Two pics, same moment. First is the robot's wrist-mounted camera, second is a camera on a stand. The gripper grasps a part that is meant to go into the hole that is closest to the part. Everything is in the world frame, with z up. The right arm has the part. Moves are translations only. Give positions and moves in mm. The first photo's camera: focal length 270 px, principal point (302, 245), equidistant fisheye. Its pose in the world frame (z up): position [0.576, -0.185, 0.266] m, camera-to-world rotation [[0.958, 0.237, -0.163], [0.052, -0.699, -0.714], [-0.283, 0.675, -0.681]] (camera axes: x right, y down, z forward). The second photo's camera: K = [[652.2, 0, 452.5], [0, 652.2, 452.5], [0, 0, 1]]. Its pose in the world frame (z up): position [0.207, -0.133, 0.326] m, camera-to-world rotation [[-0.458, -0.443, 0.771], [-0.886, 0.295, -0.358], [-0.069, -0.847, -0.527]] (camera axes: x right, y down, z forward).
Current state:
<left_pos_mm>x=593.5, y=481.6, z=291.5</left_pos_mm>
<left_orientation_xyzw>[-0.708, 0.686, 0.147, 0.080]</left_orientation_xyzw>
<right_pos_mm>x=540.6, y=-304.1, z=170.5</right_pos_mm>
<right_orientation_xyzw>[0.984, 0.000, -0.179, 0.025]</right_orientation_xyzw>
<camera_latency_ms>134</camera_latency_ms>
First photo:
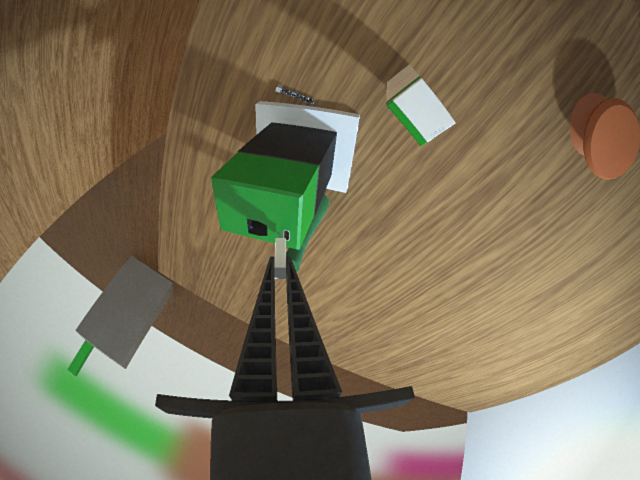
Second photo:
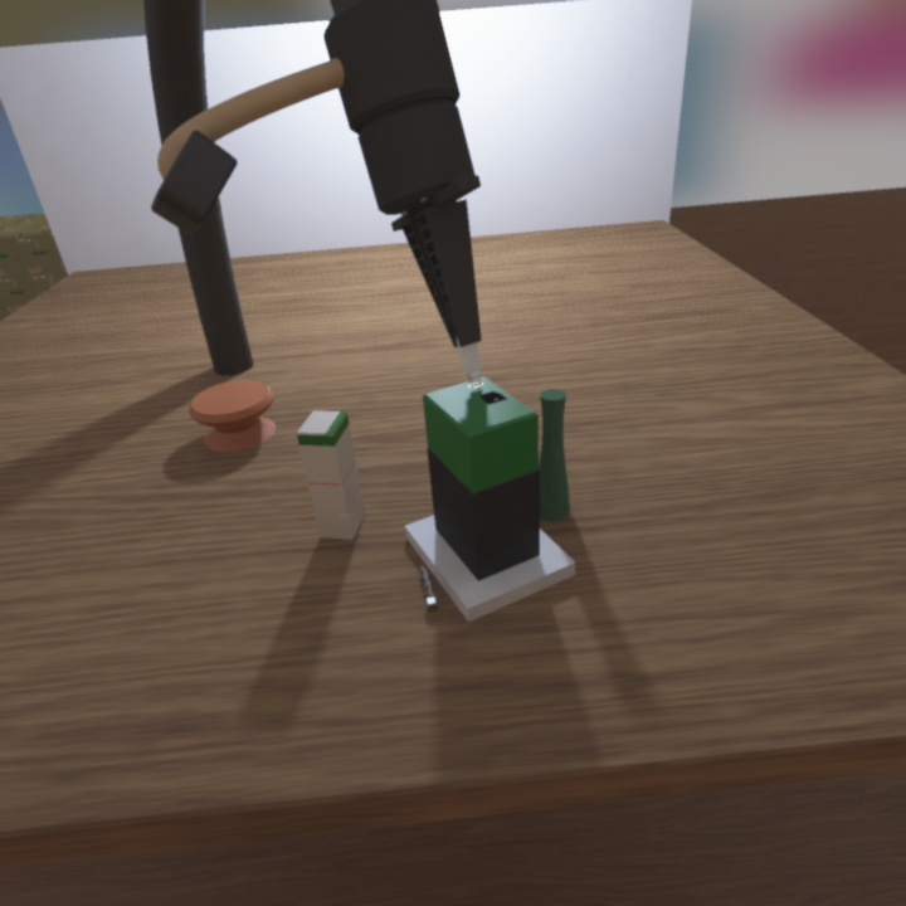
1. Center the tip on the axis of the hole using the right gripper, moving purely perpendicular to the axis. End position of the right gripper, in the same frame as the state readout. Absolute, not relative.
x=543.2, y=-305.7, z=170.5
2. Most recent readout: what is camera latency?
134 ms
